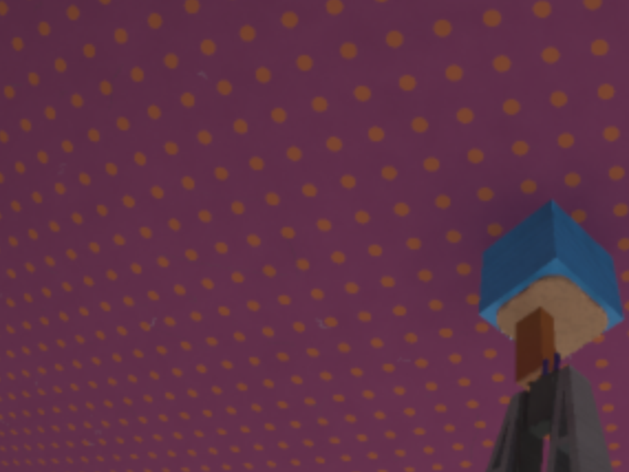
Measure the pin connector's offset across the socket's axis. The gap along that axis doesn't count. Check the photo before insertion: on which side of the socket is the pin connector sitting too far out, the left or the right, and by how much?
The right, 3.8 mm
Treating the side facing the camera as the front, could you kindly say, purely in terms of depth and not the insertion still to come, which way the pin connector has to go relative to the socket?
Toward the back
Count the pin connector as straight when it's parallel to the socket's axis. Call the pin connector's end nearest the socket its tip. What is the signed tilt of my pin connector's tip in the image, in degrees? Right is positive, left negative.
5°
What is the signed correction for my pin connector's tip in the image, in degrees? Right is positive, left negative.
-5°
